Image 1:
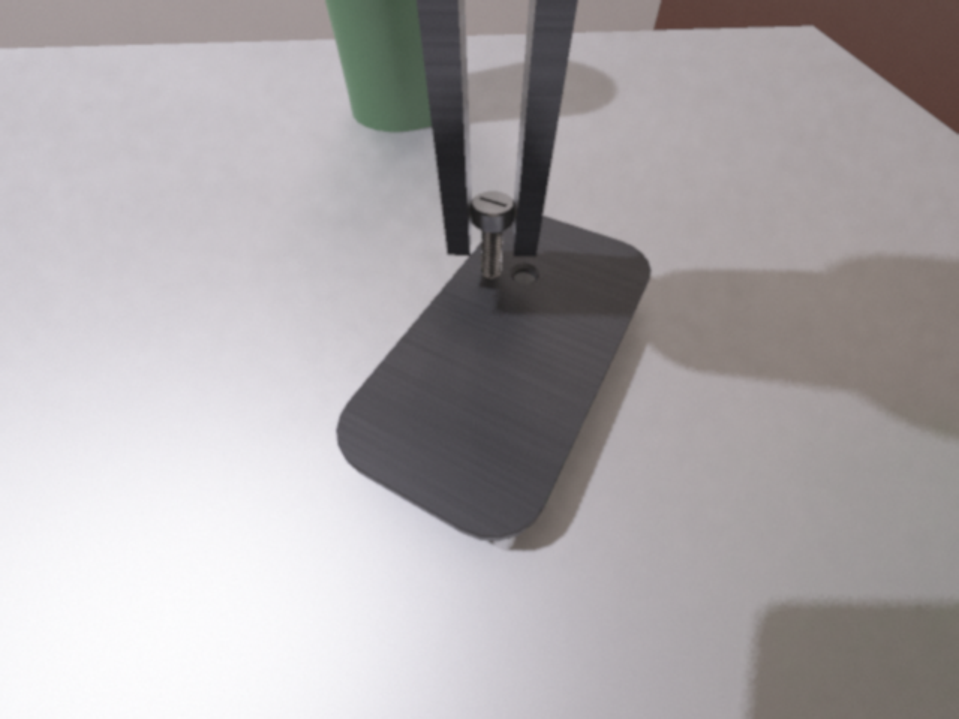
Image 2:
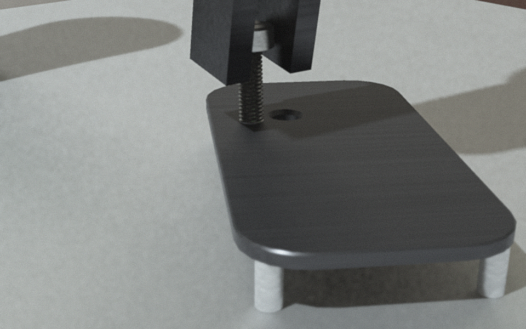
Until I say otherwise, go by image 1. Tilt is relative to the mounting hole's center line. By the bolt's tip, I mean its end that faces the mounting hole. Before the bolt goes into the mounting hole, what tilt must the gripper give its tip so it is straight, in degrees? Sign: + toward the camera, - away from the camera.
-2.6°

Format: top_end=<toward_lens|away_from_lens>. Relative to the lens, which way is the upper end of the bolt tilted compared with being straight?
top_end=away_from_lens

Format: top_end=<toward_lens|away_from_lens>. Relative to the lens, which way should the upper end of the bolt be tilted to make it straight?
top_end=toward_lens

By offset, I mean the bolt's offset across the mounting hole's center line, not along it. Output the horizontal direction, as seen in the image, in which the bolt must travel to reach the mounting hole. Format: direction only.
right
